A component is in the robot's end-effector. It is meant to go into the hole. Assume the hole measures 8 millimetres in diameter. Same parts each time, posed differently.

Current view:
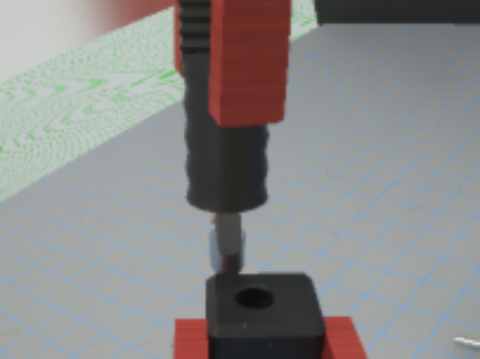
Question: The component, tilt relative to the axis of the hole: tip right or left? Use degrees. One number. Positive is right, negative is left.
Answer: 2

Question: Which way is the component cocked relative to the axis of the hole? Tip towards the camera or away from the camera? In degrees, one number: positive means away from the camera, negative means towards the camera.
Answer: -3

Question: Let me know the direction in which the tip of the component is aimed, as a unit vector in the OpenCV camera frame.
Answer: [0.03, 0.90, 0.44]

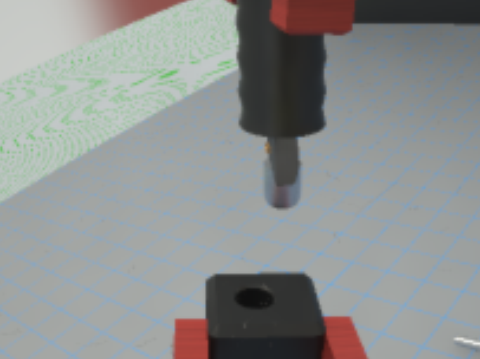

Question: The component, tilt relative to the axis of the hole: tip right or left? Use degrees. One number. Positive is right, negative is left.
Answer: 3

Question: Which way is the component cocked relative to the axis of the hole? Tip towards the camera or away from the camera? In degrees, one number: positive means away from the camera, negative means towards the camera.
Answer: 1

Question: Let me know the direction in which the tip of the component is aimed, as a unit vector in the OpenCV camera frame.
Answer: [0.06, 0.87, 0.49]

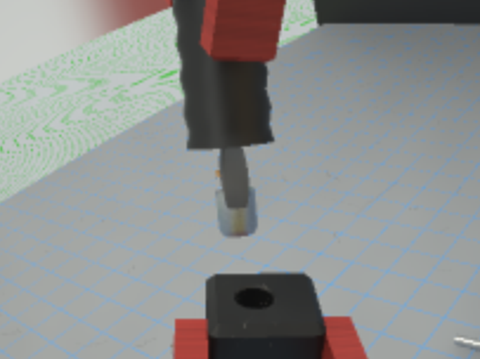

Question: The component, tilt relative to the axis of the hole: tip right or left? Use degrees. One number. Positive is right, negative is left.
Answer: 7

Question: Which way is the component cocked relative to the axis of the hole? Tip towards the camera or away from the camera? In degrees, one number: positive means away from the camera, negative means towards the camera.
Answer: -18

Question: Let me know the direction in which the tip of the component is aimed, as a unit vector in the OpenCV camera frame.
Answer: [0.10, 0.98, 0.18]

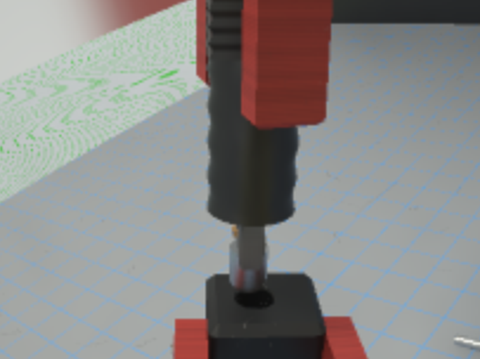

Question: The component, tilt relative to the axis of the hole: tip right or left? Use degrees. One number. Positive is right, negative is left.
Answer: 0

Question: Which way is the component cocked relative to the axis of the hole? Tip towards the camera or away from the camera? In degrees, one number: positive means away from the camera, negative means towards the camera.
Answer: -2

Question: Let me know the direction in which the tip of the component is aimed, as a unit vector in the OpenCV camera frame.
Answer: [0.01, 0.90, 0.45]

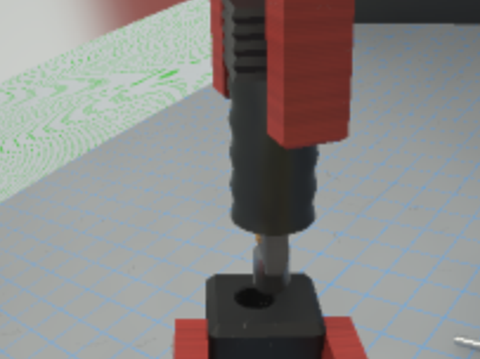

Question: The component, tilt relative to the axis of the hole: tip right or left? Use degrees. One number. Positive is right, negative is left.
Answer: 2

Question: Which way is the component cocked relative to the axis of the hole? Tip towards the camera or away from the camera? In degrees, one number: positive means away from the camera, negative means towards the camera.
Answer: 1

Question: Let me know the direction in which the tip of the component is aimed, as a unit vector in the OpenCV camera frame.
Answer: [0.05, 0.87, 0.49]

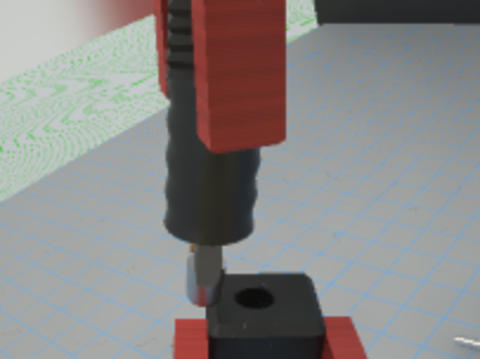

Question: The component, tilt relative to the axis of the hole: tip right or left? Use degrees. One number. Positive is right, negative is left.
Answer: -3

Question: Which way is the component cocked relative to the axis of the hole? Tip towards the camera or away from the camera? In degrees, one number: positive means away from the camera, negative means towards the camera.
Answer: 0

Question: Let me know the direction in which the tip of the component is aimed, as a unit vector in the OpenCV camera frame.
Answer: [-0.04, 0.87, 0.49]

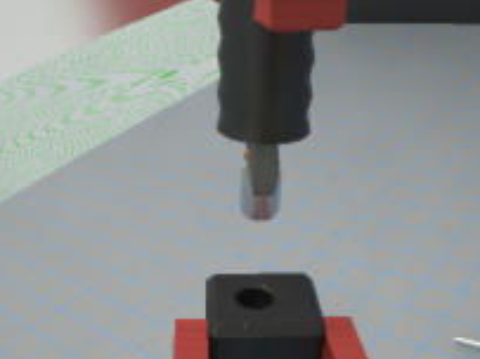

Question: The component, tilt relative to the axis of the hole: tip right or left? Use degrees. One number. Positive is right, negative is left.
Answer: 0

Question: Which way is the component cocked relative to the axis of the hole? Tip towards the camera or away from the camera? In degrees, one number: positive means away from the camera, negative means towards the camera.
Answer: 0

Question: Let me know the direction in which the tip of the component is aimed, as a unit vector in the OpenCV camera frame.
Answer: [0.01, 0.88, 0.48]
